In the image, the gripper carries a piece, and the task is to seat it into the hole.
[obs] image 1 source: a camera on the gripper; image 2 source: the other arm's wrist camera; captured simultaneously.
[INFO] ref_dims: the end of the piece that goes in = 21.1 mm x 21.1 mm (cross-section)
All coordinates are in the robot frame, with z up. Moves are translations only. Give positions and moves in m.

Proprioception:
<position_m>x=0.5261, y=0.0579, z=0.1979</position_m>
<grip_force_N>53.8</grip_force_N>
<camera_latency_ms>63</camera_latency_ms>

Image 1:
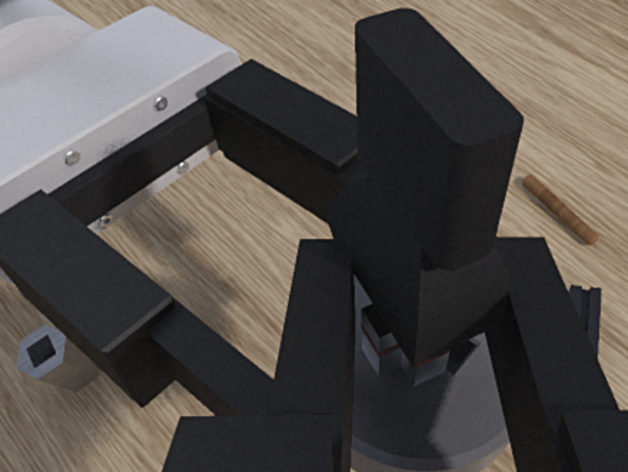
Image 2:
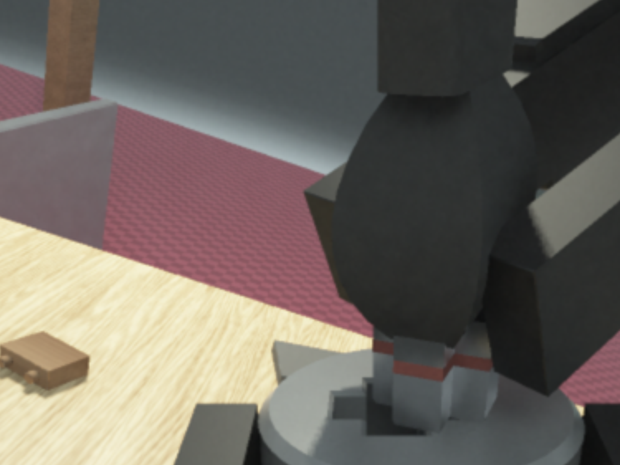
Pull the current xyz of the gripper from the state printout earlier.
x=0.5261, y=0.0579, z=0.1979

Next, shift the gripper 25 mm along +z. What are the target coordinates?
x=0.5261, y=0.0579, z=0.2229
